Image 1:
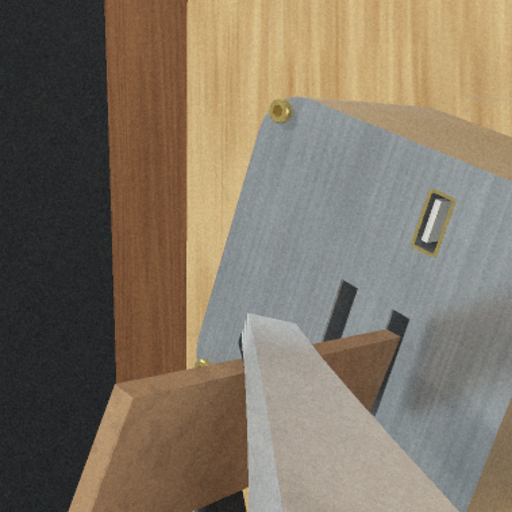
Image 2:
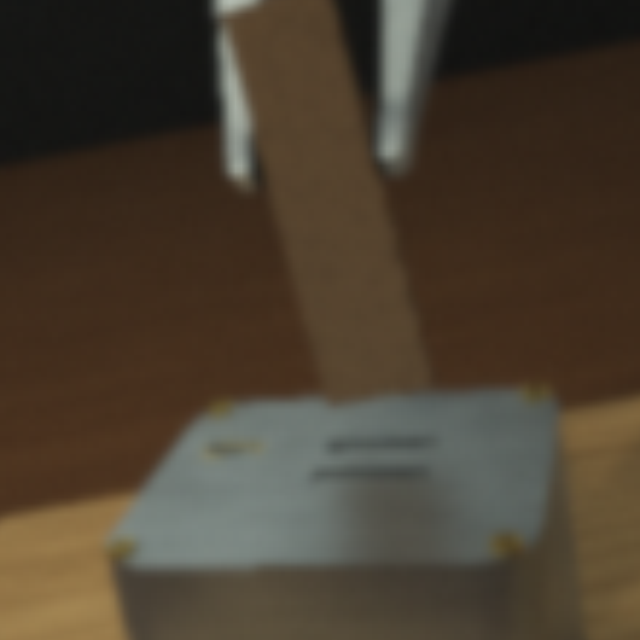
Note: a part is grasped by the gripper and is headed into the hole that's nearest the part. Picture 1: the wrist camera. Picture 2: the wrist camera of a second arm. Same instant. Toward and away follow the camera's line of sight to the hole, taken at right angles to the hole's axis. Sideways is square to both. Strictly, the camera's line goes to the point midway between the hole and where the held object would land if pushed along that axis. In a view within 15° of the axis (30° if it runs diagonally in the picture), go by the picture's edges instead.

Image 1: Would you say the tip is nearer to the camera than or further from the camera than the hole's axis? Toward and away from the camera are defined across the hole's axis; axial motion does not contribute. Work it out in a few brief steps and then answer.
Image 1: tip at [373, 383], hole at [383, 364]
Image 2: tip at [382, 396], hole at [382, 443]
Let g be the gap along the axis, d the offset away from image 1's camera, and s the offset downward in image 1
s ≈ 3.1 mm
In image 1 it looks 3.4 mm out along the axis: 0.56 g + 0.83 d - 0.01 s = 3.4
In image 2 it looks 10.0 mm out along the axis: 0.91 g - 0.34 d + 0.22 s = 10.0
Solving: g = 9.4 mm, d = -2.2 mm
So: Nearer

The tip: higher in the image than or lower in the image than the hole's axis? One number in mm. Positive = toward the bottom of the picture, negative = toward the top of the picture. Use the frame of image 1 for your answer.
+3.1

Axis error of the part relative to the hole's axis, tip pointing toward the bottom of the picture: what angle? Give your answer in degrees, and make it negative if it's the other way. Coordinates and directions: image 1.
0

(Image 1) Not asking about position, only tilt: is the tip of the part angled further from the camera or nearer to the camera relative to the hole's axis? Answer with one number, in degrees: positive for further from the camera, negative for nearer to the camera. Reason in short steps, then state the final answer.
Tip at [373, 383]
50 mm back along its center line: [249, 423]
If it were straight, that would be at [210, 439]
The difference has a component of 39.0 px nearer to the camera
At about 4.22 px/mm, that's 39.0 / 4.22 = 9.2 mm
Its back end leans asin(9.2 / 50) = 11° that way, so its tip points further from the camera
So: +11
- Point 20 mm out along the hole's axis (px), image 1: [330, 380]
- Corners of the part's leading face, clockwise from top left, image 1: [386, 329], [401, 336], [359, 438], [346, 429]
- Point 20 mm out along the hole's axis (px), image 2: [369, 357]
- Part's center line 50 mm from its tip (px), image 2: [321, 173]
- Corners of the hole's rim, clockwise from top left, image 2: [329, 441], [440, 437], [437, 445], [325, 449]
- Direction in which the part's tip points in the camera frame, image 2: [0.27, 0.96, 0.10]
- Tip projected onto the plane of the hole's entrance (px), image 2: [388, 435]
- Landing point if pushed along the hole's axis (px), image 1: [396, 375]
